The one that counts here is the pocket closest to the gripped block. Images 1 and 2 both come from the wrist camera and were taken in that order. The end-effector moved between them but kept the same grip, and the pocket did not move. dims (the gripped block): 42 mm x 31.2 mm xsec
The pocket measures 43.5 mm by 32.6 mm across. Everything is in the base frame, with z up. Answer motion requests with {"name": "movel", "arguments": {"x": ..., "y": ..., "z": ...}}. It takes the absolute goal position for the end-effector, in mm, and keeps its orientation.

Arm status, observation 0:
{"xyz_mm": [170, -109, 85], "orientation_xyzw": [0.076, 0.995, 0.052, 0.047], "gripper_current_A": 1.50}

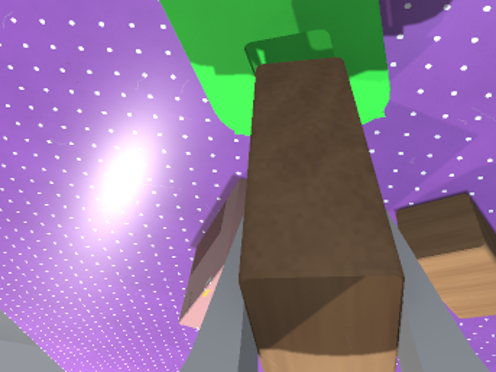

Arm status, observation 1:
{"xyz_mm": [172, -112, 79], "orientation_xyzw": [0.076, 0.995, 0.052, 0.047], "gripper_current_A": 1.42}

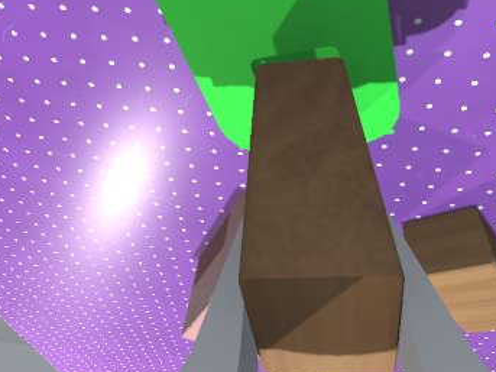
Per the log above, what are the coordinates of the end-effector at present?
[172, -112, 79]
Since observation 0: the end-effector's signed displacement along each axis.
[2, -3, -6]
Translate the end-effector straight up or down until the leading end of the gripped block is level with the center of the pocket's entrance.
{"name": "movel", "arguments": {"x": 172, "y": -112, "z": 73}}
